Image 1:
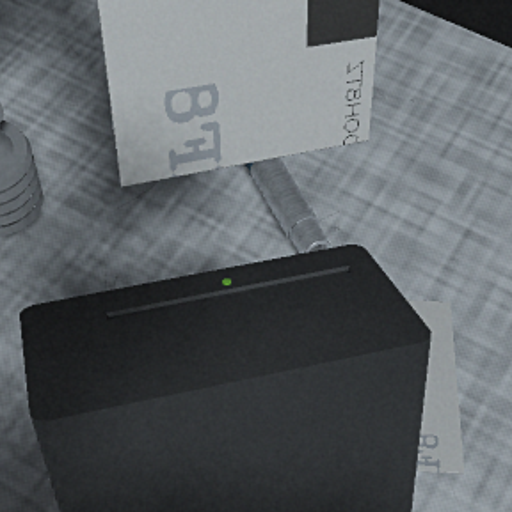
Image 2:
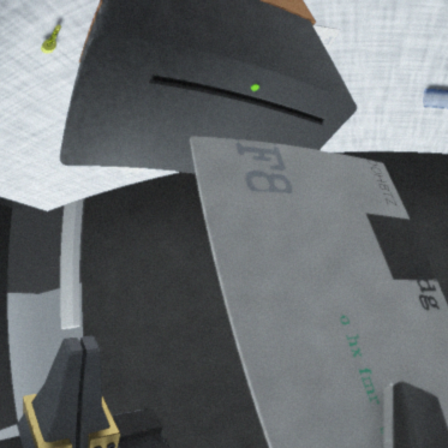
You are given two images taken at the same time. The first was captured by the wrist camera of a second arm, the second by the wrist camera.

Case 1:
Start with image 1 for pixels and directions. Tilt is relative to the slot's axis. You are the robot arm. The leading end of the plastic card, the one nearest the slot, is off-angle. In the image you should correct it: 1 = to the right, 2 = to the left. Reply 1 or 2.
1

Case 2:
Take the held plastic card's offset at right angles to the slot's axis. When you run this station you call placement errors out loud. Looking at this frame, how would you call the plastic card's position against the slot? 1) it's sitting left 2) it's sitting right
2

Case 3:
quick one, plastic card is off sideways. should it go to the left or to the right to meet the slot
to the left

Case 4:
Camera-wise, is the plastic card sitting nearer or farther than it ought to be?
farther

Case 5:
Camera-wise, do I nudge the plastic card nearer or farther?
nearer

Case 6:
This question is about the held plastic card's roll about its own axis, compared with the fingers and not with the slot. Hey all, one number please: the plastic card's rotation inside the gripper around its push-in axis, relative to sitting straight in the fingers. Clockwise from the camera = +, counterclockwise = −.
-6°

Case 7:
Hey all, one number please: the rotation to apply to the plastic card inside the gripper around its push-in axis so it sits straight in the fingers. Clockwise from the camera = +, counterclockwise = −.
6°

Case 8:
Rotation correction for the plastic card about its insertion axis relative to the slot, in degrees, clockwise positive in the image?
+6
